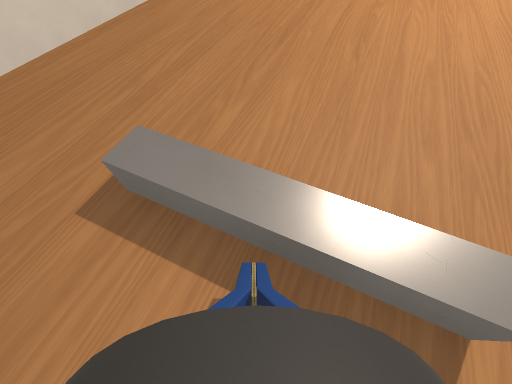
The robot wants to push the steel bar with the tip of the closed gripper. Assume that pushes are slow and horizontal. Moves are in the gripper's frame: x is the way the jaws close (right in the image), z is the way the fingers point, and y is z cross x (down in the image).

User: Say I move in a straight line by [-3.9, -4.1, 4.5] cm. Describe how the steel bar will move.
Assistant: It slides, and turns clockwise by about 10° (seen from above).

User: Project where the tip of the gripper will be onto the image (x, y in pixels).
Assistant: [189, 179]

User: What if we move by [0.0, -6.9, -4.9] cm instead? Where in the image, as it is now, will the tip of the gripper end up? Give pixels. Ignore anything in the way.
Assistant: [252, 129]

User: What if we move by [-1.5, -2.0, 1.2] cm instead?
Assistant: [224, 234]
